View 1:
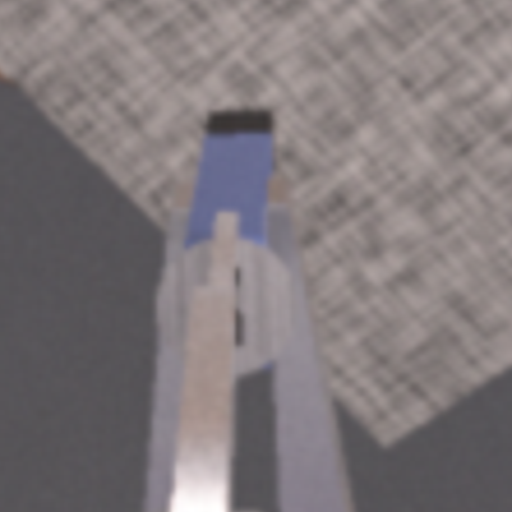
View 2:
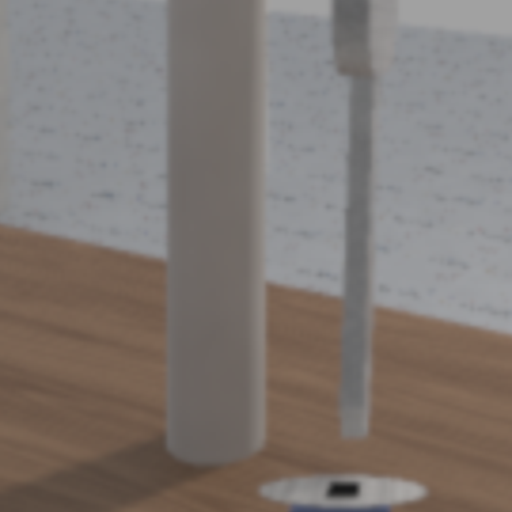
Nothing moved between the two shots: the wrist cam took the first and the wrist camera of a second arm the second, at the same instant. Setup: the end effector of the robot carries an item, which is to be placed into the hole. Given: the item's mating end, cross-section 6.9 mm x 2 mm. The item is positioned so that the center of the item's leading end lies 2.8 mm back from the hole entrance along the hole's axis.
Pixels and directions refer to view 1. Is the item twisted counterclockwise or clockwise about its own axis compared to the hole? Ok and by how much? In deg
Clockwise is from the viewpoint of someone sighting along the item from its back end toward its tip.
clockwise, 4 degrees
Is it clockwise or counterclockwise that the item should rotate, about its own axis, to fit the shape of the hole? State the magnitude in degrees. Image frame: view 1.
counterclockwise, 4 degrees
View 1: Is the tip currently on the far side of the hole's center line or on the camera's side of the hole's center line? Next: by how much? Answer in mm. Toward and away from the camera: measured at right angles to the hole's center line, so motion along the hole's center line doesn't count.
camera's side, 8.8 mm
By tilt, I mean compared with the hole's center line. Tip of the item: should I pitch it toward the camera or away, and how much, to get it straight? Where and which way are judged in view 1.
Away, 8°
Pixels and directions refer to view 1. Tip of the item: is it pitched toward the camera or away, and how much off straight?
Toward, 8°
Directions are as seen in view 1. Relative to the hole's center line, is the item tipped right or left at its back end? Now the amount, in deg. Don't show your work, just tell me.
right, 1 degree
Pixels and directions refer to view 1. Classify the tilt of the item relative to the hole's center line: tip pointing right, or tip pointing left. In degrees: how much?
left, 1 degree
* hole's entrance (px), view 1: [226, 306]
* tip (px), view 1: [227, 222]
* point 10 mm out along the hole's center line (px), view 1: [221, 354]
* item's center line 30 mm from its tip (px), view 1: [212, 424]
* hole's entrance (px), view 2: [343, 490]
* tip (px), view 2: [355, 434]
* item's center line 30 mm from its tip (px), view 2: [366, 69]
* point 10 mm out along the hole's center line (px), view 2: [347, 352]
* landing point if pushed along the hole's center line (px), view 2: [354, 471]
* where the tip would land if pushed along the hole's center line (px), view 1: [228, 210]
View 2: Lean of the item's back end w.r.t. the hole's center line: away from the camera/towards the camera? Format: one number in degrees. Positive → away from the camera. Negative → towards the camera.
-8
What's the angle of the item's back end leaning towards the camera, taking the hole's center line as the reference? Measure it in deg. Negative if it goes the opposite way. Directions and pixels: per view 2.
8
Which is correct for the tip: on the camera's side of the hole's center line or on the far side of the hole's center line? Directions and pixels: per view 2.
far side
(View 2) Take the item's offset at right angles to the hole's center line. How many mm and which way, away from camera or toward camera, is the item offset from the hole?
8.8 mm away from the camera.
